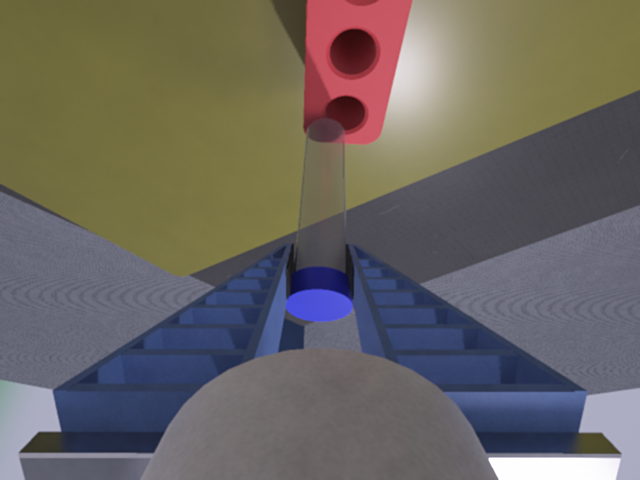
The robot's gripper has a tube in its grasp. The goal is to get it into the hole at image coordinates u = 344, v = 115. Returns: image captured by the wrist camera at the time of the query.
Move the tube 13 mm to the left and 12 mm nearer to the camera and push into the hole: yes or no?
No. That move goes the wrong way. Move the tube 13 mm to the right and 12 mm nearer to the camera. Then guide it straight in.

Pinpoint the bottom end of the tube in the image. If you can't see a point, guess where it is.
[325, 134]

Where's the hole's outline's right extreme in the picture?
[365, 115]

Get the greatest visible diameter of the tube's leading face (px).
35 px

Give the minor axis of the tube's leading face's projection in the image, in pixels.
29 px

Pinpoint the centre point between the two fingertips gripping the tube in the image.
[319, 256]

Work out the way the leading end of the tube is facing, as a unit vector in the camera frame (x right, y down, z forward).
[0.03, -0.79, 0.61]

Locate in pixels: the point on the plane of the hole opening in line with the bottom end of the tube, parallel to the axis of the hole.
[325, 131]
